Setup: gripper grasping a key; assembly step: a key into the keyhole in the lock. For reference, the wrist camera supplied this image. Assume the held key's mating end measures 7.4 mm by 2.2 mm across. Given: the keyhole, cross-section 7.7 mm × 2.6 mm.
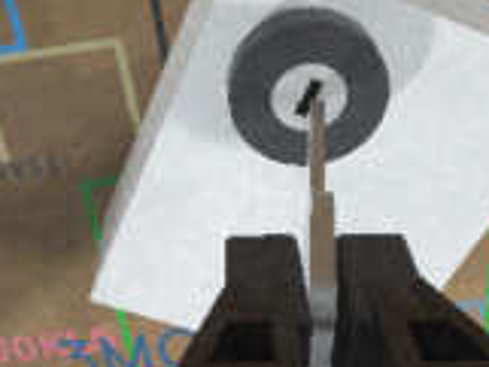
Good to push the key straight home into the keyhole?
Not yet. Swing the key's rear end 10° right and 10° closer to the camera, pivoting on its tip. Turn it 22° clockwise, as seen from its rear end. Move the key 0.9 mm left and 0.9 mm closer to the camera. Then push it straight in.
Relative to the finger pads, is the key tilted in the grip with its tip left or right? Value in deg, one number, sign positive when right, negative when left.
7
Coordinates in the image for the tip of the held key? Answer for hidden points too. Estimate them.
(316, 105)
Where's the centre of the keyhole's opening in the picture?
(308, 98)
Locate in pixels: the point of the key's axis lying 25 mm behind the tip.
(315, 209)
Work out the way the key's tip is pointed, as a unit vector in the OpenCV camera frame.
[0.12, -0.71, 0.69]
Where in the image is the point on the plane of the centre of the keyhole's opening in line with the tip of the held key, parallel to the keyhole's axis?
(314, 100)
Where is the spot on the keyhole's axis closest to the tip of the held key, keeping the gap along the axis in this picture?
(310, 102)
